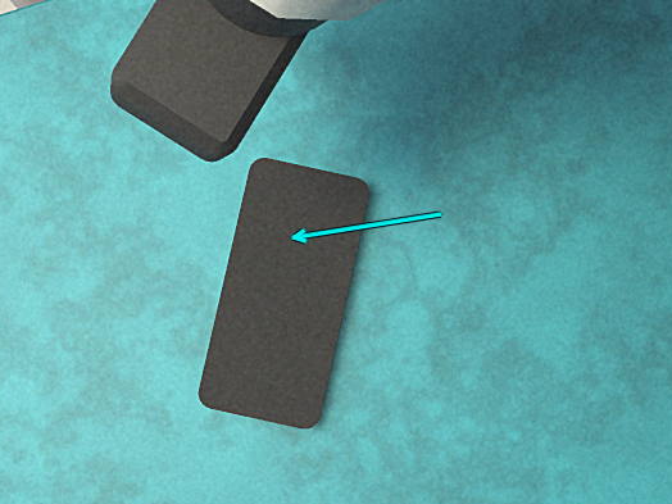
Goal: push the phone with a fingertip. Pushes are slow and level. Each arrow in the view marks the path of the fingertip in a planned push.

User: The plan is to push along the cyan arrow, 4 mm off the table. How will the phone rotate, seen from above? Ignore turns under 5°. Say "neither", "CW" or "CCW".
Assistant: CCW
